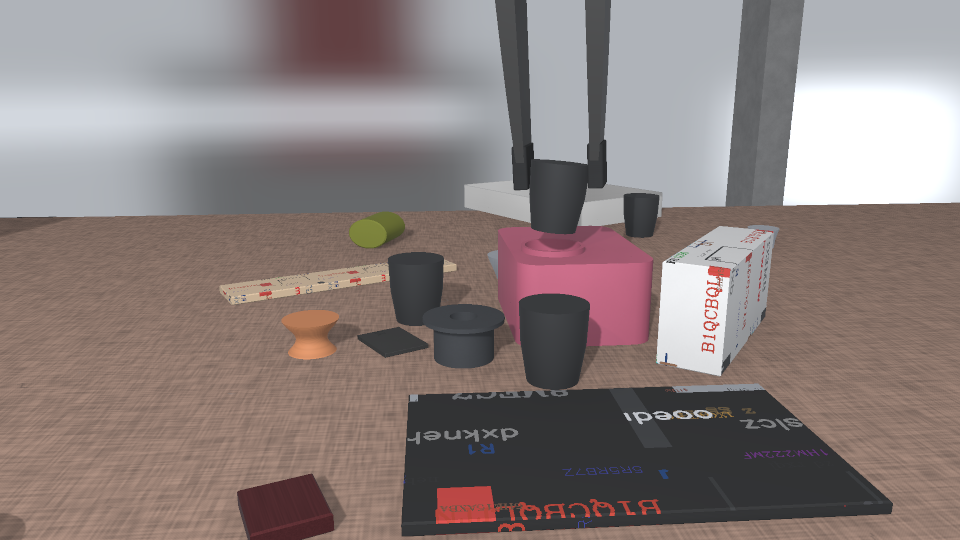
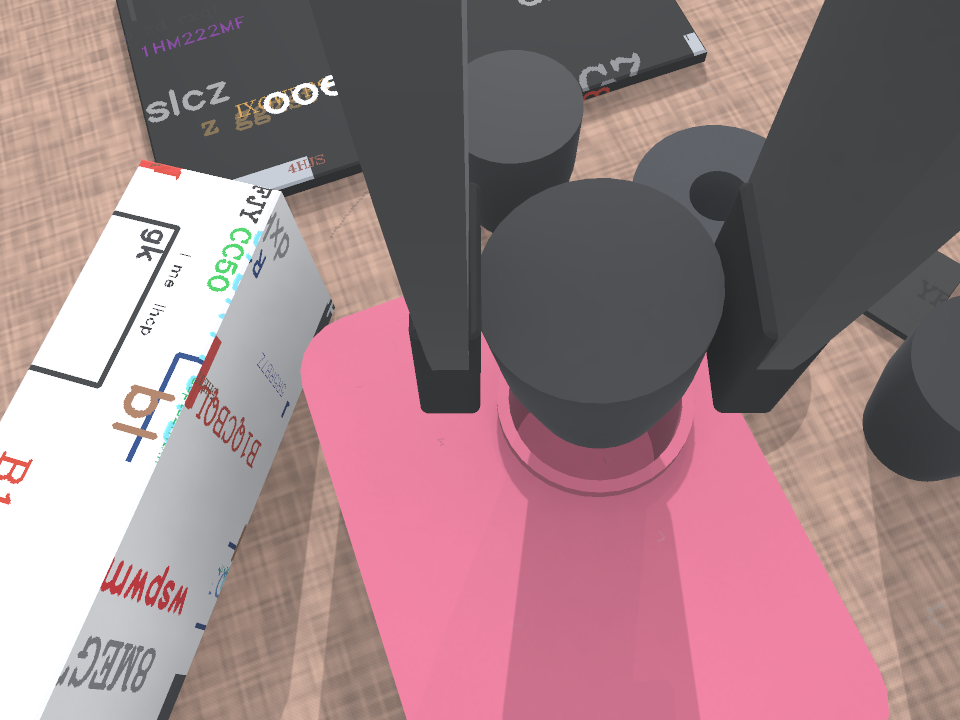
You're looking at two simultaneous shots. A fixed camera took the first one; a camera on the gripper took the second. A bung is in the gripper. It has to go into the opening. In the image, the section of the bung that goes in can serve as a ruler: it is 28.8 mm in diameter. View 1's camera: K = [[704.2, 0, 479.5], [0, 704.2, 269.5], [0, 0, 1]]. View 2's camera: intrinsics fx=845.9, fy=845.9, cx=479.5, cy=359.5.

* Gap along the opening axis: 7.9 mm
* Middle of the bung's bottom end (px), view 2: (597, 378)
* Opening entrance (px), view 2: (594, 396)
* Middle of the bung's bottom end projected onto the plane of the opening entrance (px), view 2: (594, 396)
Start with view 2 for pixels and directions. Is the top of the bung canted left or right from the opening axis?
Left
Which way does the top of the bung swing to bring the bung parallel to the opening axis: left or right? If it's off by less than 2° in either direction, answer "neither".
Right
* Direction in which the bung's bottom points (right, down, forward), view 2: [0.13, 0.35, 0.93]
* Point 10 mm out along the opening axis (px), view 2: (599, 373)
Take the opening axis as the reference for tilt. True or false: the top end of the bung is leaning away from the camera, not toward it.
False
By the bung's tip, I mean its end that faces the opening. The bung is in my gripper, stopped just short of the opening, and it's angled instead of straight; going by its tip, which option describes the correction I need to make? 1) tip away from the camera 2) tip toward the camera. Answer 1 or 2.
2
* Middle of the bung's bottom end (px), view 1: (553, 229)
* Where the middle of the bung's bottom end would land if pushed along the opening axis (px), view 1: (552, 244)
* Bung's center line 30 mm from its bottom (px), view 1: (559, 172)
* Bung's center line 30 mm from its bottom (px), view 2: (597, 301)
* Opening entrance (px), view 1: (552, 244)
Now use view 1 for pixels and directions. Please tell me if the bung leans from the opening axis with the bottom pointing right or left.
Left
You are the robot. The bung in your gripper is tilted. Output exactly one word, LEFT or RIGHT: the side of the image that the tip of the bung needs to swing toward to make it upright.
RIGHT
